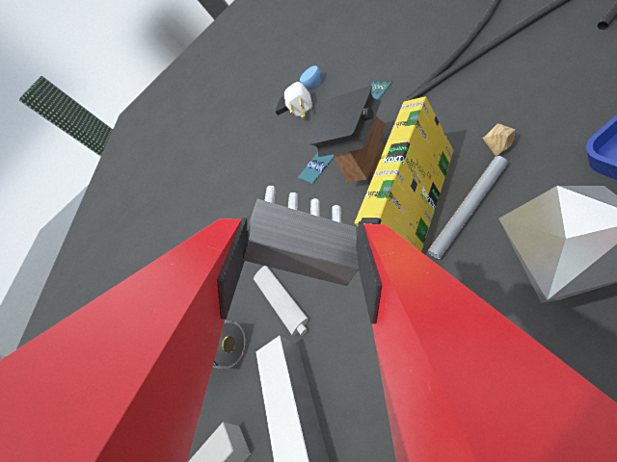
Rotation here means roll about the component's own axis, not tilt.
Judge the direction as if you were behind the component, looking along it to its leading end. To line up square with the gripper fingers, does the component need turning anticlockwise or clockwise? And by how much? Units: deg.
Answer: anticlockwise, 17.9°
